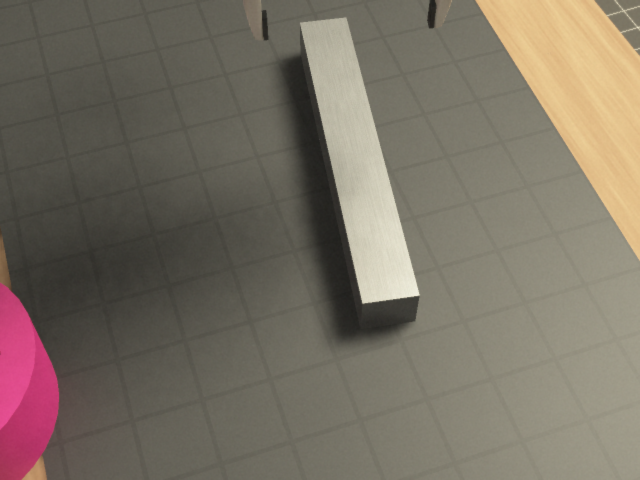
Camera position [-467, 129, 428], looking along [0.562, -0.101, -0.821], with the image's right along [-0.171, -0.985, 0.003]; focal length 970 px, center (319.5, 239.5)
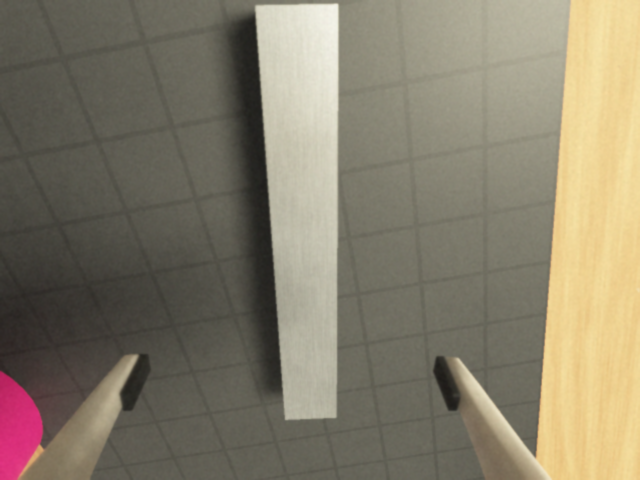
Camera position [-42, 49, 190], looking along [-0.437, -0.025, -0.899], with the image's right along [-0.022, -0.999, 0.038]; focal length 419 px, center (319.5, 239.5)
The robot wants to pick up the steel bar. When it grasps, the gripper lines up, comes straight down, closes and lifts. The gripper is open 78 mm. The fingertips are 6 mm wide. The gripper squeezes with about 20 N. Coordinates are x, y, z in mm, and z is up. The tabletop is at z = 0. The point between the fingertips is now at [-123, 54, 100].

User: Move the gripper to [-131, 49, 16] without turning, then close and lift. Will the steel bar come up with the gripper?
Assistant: Yes.

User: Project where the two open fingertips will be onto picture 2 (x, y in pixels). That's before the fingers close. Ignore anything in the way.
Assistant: [225, 247] and [393, 250]

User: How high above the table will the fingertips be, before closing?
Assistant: 16 mm
